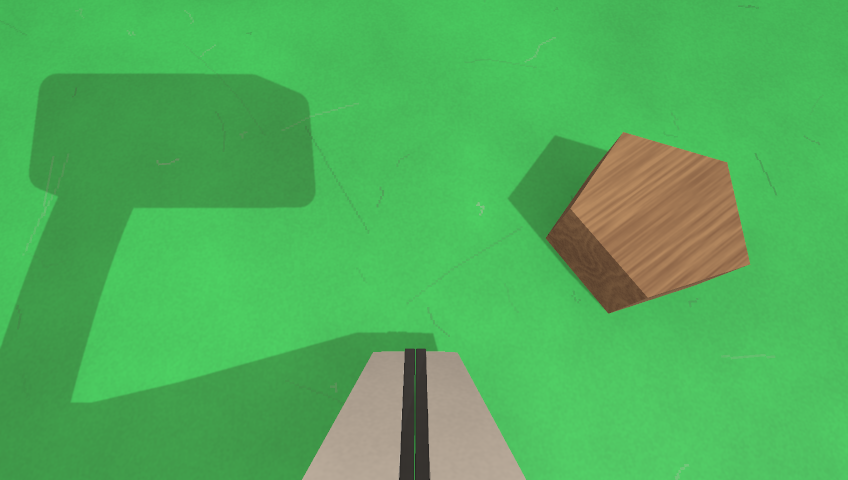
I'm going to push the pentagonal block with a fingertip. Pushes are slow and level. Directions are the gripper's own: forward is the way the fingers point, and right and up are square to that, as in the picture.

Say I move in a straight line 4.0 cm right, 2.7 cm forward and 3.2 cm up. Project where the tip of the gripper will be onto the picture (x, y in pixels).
[588, 182]

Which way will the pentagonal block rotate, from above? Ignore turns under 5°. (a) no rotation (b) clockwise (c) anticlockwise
b
